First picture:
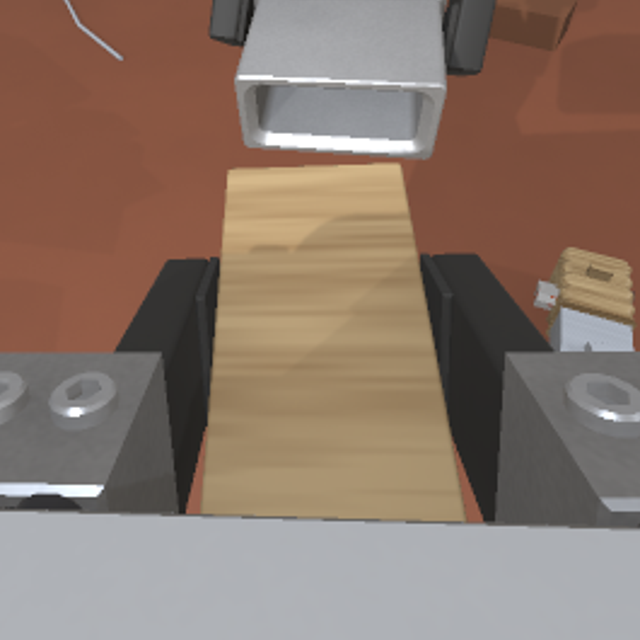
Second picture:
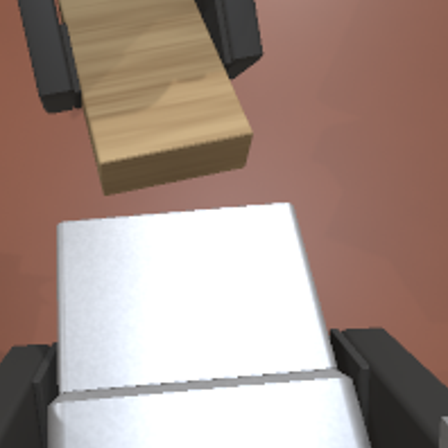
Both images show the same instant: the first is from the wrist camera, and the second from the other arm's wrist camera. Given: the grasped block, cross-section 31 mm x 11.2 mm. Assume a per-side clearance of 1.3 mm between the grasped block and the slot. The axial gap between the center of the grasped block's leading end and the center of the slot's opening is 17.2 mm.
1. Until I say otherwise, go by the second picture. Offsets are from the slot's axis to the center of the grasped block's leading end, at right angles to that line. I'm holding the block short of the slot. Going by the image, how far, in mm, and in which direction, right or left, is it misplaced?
3 mm, right
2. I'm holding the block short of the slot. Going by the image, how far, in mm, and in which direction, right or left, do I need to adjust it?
3 mm, left
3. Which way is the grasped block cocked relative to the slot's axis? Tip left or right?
right
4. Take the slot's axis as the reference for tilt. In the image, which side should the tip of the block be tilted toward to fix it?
Left
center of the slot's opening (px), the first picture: (335, 120)
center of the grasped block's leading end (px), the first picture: (313, 184)
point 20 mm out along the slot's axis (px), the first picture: (326, 197)
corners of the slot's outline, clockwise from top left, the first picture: (252, 91), (425, 99), (415, 148), (258, 138)
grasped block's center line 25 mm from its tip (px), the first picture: (319, 309)
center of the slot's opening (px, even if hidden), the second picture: (172, 240)
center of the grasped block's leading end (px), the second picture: (176, 166)
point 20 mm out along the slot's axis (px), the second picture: (161, 156)
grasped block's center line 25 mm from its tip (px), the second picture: (147, 80)
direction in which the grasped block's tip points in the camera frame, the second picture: [0.22, 0.86, -0.46]
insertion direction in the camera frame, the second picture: [0.08, 0.89, -0.46]
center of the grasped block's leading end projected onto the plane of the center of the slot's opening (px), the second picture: (187, 239)
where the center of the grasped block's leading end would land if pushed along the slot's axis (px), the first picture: (322, 119)
